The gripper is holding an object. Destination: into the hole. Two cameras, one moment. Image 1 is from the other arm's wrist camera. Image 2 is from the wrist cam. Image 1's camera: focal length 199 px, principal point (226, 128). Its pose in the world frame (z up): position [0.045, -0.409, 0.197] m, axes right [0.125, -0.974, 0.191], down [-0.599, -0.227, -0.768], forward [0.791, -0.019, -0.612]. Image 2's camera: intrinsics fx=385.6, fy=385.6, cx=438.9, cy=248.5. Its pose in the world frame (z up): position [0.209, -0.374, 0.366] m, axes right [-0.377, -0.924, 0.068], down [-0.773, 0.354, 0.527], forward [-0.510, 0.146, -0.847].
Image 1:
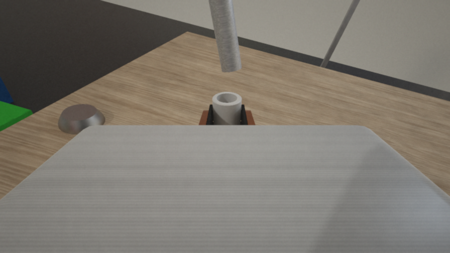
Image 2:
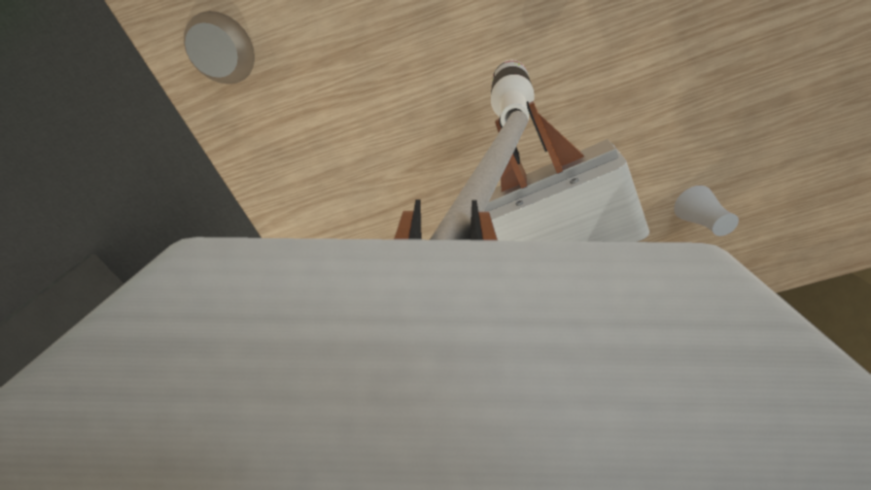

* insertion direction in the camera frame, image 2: [0.13, -0.56, 0.82]
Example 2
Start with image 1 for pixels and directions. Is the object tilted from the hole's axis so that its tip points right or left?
right
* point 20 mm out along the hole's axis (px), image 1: (226, 59)
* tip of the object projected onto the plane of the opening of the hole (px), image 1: (231, 96)
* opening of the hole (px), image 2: (514, 118)
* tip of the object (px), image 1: (231, 69)
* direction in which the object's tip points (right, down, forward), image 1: [0.17, 0.85, 0.49]
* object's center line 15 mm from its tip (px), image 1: (226, 36)
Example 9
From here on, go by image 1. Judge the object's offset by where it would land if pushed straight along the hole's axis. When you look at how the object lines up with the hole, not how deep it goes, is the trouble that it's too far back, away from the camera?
Yes
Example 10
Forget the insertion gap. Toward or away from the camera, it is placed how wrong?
Too far away from the camera
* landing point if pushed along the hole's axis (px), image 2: (517, 112)
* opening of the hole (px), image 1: (226, 97)
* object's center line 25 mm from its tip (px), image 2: (509, 135)
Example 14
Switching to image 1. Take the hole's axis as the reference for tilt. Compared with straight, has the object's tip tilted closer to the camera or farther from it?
Closer to the camera.
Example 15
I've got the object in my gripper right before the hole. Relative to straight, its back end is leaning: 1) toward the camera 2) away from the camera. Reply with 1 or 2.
2
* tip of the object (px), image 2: (518, 120)
